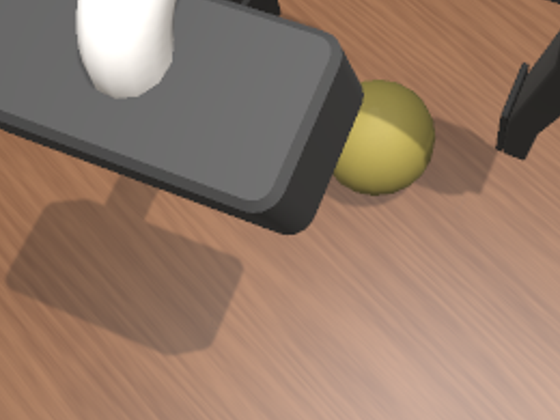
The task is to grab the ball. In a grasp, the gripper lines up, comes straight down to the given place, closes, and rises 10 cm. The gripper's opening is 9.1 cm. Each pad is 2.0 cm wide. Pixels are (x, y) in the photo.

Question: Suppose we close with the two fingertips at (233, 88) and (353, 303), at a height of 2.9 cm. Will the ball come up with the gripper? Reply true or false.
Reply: false
